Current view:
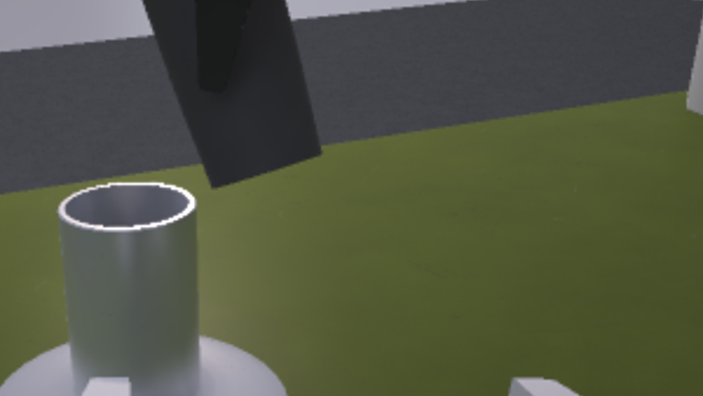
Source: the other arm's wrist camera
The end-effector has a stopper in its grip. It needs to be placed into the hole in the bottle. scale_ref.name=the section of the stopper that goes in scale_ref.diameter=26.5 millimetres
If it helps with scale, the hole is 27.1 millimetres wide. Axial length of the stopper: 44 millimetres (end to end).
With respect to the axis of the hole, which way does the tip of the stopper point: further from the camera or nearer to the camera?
Nearer

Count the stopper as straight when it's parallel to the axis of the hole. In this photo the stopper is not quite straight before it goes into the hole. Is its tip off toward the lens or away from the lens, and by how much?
Toward the lens, 19°

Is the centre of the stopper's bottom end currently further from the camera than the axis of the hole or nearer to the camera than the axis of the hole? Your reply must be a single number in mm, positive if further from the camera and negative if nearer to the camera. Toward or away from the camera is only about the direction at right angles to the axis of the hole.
-3.2

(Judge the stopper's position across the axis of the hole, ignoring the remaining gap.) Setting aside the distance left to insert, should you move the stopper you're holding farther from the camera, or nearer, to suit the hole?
Farther

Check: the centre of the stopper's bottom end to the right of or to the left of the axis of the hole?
Right

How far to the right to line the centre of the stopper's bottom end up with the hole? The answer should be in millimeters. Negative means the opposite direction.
-29.6

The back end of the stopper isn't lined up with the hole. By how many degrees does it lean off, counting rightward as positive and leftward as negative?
-16°

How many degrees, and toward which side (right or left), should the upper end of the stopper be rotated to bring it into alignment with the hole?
16° to the right

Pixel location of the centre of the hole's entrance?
[126, 204]

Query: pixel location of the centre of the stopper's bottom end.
[266, 172]

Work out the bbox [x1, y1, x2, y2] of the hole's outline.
[64, 183, 189, 227]

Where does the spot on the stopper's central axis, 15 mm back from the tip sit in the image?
[245, 102]

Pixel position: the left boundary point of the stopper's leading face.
[212, 189]

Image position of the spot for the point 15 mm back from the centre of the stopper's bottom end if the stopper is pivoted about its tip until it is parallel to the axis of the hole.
[267, 100]

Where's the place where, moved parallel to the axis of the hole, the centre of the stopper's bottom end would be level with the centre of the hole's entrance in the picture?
[266, 205]

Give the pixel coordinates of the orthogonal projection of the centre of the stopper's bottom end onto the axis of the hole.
[125, 171]

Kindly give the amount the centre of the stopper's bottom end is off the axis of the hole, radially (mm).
29.7
